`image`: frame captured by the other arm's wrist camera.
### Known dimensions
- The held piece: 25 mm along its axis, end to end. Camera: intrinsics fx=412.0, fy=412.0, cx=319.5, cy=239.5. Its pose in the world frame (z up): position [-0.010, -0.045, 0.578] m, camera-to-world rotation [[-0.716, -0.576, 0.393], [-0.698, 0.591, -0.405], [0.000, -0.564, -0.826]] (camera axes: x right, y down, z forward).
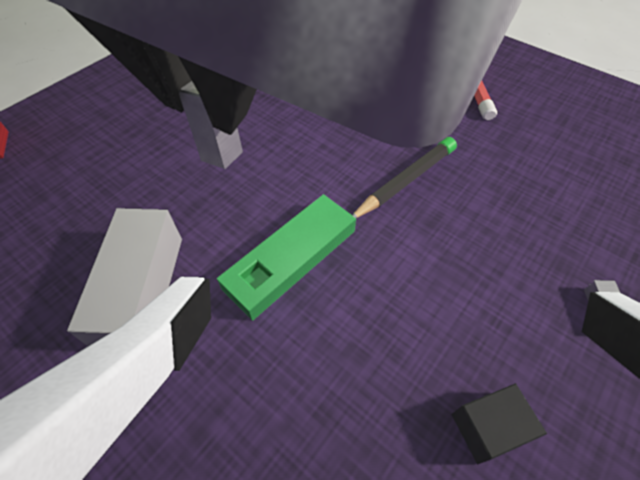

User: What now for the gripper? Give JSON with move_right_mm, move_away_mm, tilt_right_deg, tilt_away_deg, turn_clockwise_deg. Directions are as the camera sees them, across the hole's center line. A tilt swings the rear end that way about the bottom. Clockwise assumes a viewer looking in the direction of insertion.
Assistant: {"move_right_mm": 1.0, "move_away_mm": -0.7, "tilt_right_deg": 1, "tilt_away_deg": -7, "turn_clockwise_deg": 16}
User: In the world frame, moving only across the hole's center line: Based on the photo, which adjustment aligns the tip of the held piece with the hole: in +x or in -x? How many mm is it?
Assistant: 1.1 mm -x
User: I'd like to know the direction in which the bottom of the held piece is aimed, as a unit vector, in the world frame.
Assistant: [-0.12, 0.05, -0.99]
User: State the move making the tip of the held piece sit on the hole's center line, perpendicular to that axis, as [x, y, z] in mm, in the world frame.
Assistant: [-1.1, -0.6, 0.0]
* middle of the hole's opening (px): [255, 274]
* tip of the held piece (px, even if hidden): [222, 157]
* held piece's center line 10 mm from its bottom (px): [215, 131]
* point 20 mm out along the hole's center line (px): [250, 251]
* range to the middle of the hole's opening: 20.0 cm
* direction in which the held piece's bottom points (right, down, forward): [0.05, 0.66, 0.75]
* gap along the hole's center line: 76.2 mm
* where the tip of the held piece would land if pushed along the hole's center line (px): [253, 273]
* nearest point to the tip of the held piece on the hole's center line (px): [225, 158]
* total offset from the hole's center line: 1.2 mm
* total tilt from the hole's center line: 7°
